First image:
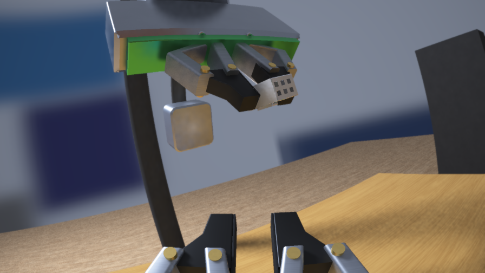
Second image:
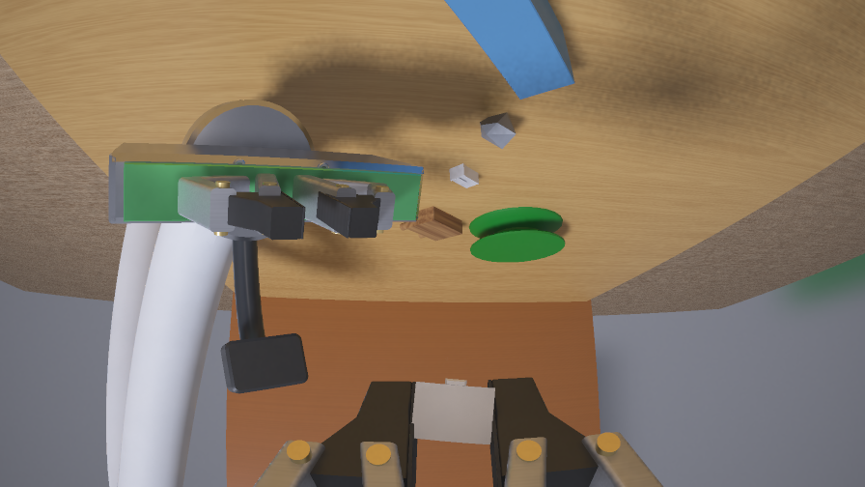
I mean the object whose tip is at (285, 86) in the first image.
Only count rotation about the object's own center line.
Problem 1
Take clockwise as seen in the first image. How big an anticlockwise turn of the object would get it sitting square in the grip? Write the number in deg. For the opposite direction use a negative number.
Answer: -7
